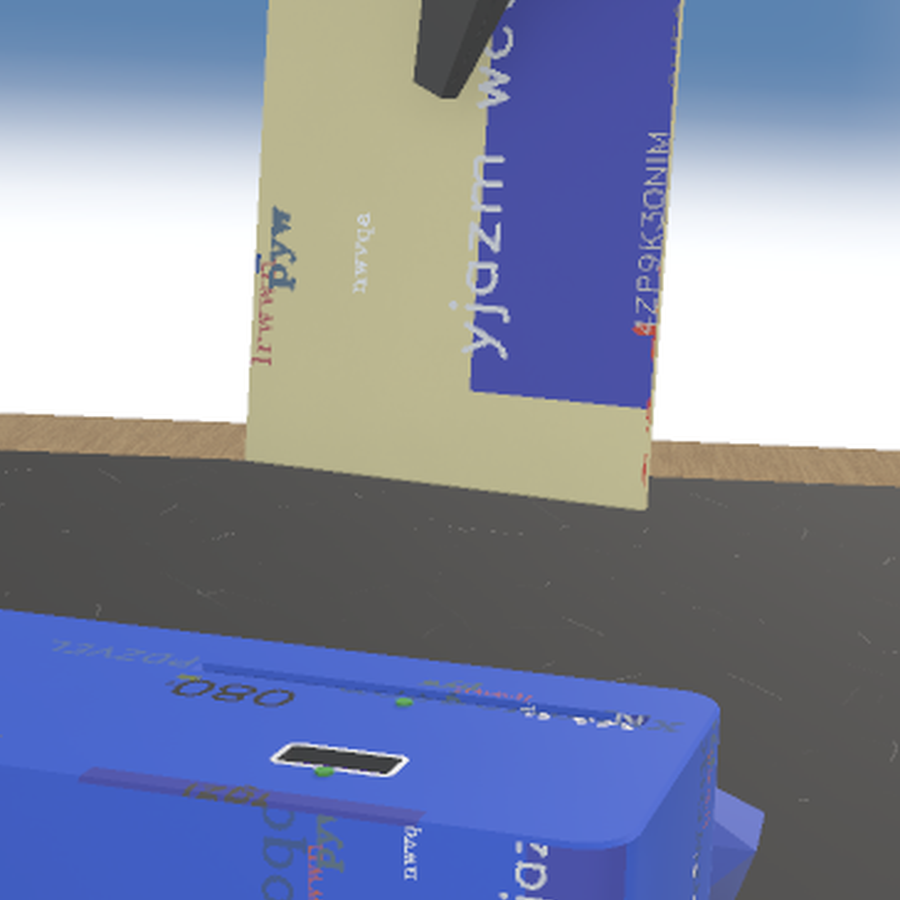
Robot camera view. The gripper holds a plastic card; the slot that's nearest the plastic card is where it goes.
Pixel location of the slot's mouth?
(416, 692)
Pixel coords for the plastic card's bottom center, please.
(436, 484)
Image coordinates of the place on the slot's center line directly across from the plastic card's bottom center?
(421, 482)
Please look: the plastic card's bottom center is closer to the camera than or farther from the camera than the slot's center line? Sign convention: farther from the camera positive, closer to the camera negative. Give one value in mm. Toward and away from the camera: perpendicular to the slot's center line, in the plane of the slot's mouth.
-1
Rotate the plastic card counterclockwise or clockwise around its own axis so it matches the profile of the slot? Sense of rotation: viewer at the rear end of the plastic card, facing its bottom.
counterclockwise
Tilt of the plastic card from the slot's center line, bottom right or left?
left
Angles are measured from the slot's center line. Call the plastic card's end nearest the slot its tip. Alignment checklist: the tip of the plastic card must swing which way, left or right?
right
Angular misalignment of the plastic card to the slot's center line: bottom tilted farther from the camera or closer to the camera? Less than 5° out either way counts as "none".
closer
